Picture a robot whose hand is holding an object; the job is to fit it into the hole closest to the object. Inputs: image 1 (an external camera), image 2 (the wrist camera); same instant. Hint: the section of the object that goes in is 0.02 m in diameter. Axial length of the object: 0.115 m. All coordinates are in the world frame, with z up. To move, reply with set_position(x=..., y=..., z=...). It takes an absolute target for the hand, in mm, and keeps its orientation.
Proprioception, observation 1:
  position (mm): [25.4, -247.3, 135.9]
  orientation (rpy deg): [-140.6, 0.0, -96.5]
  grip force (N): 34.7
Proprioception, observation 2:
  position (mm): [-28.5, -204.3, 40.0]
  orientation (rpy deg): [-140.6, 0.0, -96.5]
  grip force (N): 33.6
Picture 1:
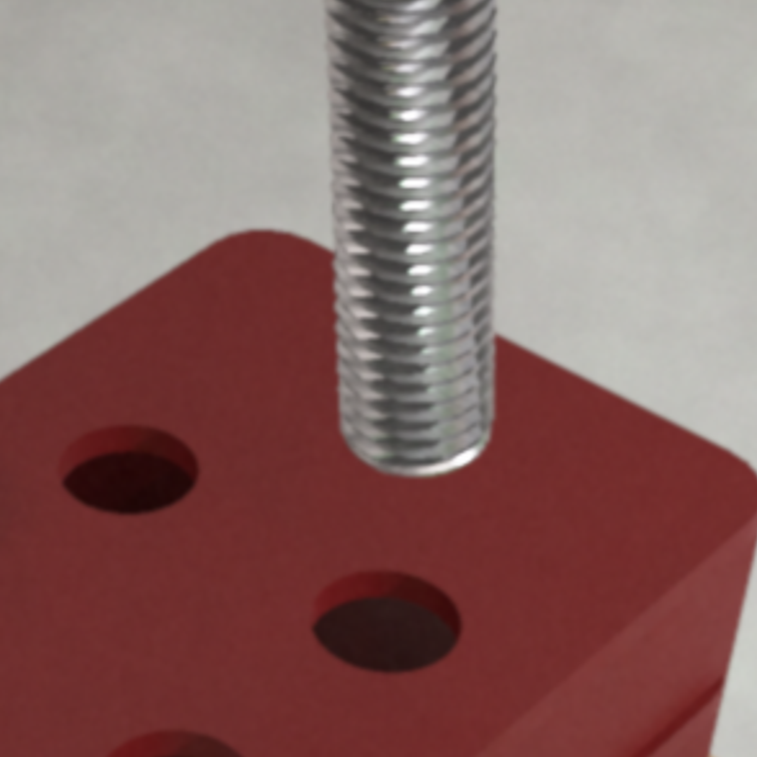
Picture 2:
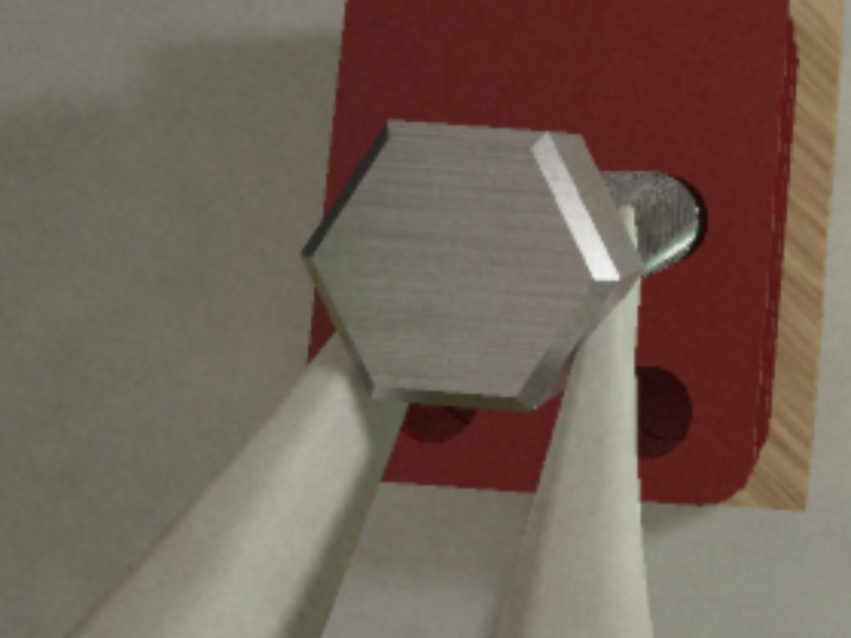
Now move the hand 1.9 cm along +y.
set_position(x=-28.5, y=-185.3, z=40.0)
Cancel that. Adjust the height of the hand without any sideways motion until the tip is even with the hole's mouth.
set_position(x=-28.5, y=-204.3, z=1.8)
